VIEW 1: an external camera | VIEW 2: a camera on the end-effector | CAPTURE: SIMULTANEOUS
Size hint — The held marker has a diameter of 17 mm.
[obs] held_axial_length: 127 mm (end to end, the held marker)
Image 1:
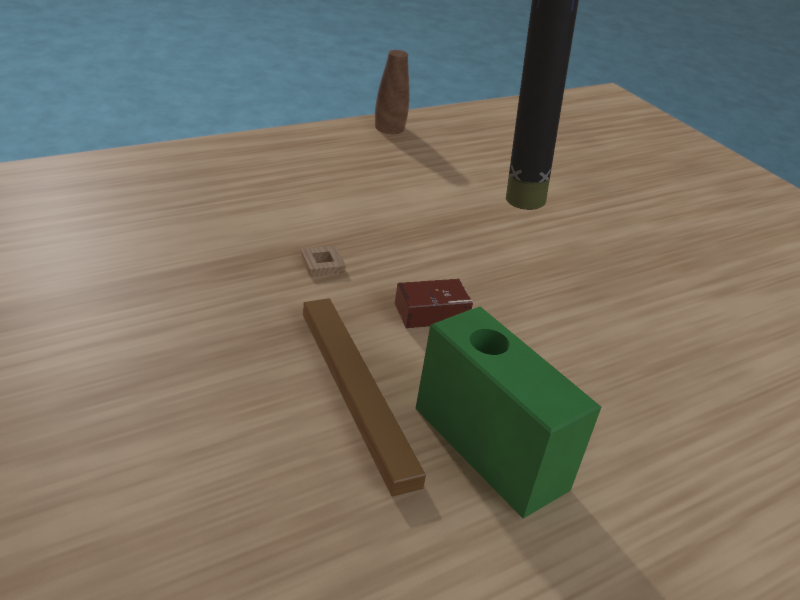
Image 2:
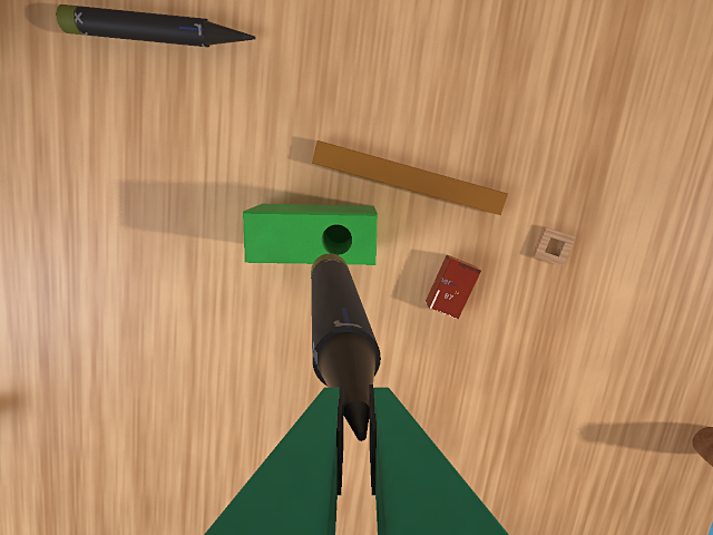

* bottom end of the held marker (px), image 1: (525, 202)
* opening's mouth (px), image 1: (489, 341)
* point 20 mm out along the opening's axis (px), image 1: (497, 308)
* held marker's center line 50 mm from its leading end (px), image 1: (542, 84)
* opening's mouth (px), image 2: (336, 239)
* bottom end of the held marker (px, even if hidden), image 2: (329, 271)
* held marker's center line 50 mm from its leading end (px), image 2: (336, 304)
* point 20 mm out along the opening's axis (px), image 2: (335, 245)
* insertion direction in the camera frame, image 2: [0.00, -0.23, 0.97]
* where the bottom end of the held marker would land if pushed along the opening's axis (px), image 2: (336, 242)
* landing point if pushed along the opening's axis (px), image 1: (492, 340)

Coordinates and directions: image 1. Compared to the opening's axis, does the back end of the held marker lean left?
yes

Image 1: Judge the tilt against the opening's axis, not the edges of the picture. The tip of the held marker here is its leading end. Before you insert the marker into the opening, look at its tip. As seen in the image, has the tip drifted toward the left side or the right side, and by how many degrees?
The right side, 5 degrees

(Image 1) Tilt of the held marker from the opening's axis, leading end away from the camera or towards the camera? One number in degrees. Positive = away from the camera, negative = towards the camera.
-4

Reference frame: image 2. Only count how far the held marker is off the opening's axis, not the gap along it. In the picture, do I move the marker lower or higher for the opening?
Move it higher in the picture.

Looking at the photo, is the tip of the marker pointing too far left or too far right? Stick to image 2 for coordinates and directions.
It's pointing too far left.

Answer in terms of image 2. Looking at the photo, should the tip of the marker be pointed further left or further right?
It should be pointed further right.
